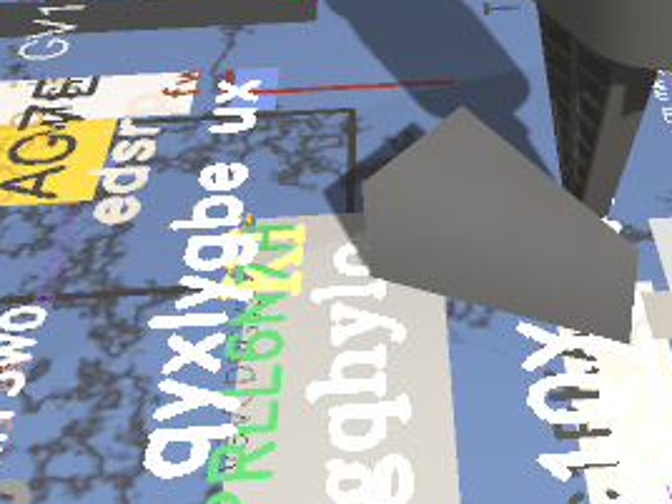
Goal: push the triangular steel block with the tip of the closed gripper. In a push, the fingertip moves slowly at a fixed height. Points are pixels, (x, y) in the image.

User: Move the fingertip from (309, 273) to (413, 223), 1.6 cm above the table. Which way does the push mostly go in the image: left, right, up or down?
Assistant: right

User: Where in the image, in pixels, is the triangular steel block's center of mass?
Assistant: (483, 223)

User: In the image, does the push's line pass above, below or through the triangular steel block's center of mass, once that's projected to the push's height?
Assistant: Above it

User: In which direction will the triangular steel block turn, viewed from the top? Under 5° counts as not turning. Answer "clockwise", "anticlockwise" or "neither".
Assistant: clockwise
